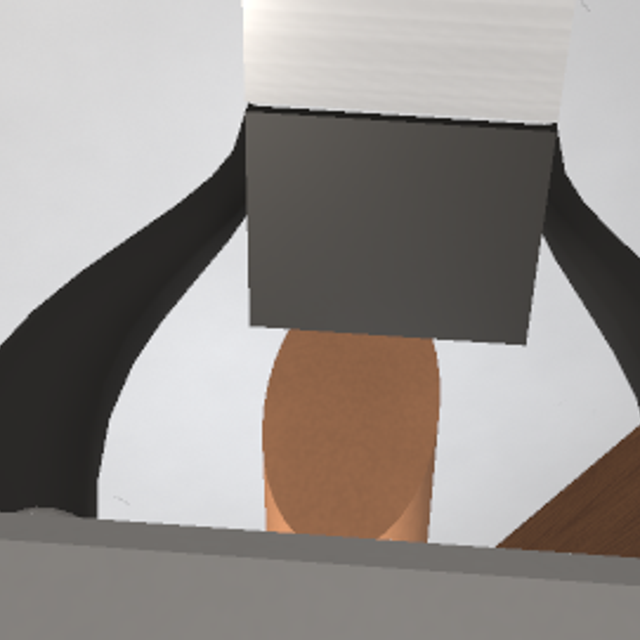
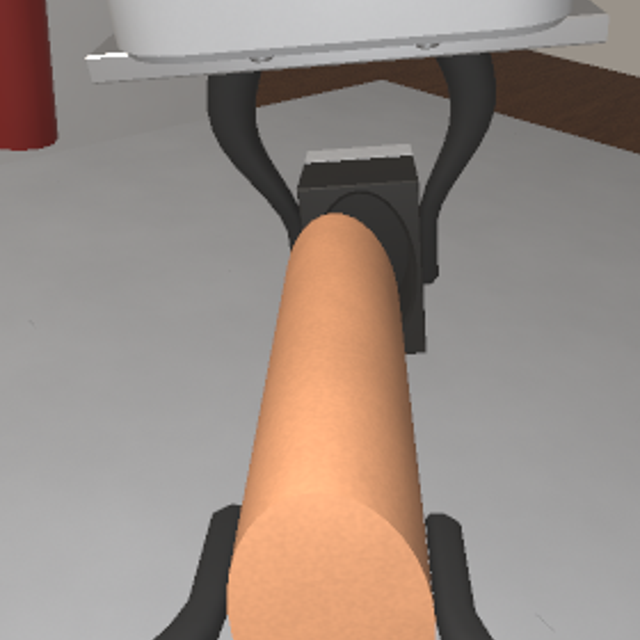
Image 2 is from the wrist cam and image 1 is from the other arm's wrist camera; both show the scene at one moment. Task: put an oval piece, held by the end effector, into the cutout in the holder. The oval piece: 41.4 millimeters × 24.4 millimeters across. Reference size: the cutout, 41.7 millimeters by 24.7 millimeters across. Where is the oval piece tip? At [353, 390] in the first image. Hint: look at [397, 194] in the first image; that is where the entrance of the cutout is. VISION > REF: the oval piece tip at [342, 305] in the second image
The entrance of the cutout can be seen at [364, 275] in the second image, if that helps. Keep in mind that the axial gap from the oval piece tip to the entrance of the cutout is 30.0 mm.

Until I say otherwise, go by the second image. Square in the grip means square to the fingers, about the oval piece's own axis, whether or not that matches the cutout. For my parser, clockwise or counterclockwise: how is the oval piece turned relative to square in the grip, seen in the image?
counterclockwise

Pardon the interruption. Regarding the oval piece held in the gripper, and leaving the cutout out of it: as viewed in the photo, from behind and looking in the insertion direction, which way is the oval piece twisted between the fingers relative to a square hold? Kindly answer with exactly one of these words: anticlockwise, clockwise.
anticlockwise
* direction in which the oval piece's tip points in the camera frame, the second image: [-0.01, -0.50, 0.86]
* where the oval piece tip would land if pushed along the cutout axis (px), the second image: [345, 258]
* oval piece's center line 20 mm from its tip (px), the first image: [351, 481]
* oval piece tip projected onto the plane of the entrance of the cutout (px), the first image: [361, 218]

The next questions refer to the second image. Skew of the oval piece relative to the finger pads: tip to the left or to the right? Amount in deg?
1° left

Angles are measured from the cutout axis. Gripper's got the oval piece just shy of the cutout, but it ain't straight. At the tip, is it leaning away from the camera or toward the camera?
Toward

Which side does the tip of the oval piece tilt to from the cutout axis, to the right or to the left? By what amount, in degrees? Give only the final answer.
1° left

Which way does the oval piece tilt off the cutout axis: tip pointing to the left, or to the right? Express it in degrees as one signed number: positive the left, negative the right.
+1
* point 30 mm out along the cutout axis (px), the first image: [386, 361]
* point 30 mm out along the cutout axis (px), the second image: [364, 324]

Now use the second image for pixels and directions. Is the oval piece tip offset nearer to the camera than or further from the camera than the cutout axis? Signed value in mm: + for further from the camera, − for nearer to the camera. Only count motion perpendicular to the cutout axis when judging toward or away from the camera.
-5

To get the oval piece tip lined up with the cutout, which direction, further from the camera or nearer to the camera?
further
